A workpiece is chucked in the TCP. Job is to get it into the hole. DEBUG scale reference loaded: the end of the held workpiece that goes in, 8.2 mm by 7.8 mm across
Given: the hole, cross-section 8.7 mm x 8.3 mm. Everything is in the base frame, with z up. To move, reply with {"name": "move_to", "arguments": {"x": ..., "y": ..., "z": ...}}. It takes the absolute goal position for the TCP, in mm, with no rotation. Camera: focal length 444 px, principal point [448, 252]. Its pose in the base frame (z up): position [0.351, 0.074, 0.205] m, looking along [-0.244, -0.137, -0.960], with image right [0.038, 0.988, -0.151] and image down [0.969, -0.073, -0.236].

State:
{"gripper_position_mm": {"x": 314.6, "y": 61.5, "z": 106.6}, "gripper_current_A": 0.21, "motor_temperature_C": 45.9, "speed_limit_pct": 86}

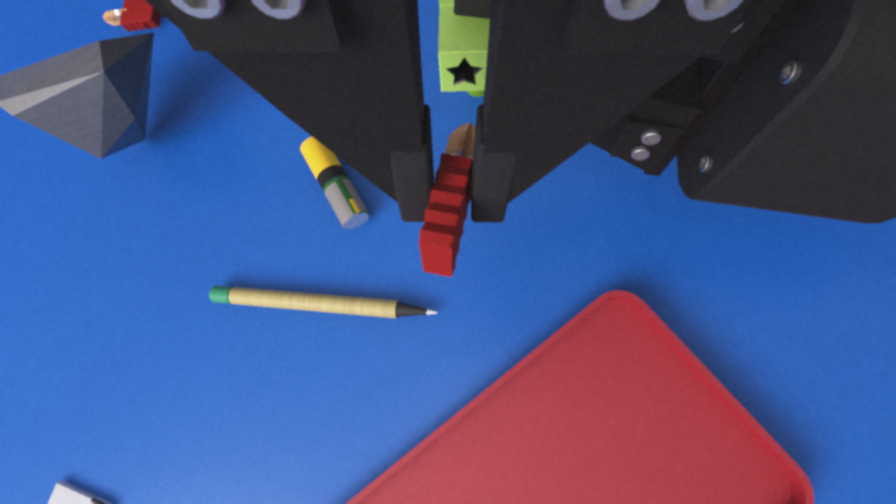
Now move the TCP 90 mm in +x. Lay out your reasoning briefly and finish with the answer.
Now at {"x": 314.6, "y": 61.5, "z": 106.6}
Move by {"x": 90.0, "y": 0.0, "z": 0.0}
x: 314.6 + 90.0 = 404.6
y: 61.5 + 0.0 = 61.5
z: 106.6 + 0.0 = 106.6
Final answer: {"name": "move_to", "arguments": {"x": 404.6, "y": 61.5, "z": 106.6}}

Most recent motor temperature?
45.9 C

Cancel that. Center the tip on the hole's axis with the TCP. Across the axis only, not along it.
{"name": "move_to", "arguments": {"x": 314.7, "y": 60.2, "z": 106.0}}
